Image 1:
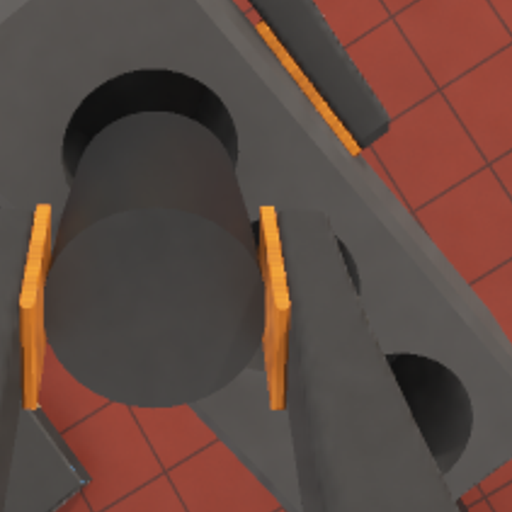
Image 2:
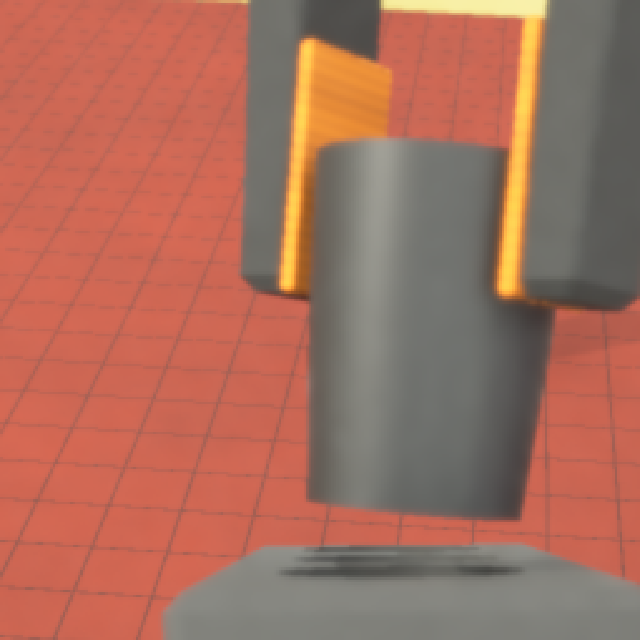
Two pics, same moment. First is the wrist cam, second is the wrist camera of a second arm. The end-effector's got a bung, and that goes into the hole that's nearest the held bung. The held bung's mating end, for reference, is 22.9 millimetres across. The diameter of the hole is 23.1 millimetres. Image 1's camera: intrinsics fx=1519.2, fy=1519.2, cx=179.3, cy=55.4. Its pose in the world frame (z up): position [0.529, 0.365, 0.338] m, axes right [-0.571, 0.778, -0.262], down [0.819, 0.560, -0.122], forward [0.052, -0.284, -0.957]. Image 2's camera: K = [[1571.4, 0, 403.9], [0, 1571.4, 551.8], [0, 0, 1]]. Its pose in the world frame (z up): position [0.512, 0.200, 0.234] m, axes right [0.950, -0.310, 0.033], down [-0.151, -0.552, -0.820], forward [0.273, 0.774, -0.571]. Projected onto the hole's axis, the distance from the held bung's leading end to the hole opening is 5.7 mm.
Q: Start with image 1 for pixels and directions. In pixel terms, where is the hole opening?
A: [150, 153]
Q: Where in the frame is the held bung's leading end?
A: [155, 185]
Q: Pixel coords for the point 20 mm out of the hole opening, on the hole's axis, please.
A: [166, 214]
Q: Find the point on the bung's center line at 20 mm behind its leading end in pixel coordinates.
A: [155, 257]
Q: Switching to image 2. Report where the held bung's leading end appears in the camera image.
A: [413, 509]
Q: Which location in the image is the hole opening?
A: [400, 571]
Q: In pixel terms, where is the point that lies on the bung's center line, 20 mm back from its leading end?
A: [433, 297]
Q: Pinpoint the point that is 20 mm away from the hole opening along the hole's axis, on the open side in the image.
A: [399, 356]
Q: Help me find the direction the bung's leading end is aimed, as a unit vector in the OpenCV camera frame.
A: [-0.09, 0.99, 0.07]
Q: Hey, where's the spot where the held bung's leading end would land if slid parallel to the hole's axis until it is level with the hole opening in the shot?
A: [414, 570]
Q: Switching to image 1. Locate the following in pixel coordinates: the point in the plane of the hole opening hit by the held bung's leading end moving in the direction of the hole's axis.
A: [151, 169]
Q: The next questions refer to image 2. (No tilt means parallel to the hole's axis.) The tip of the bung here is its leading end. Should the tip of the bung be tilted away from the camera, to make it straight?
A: No
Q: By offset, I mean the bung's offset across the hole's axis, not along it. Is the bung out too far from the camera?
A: Yes
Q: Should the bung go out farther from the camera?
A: No
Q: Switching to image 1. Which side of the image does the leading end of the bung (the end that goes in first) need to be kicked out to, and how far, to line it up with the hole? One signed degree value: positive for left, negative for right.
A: 5.9°
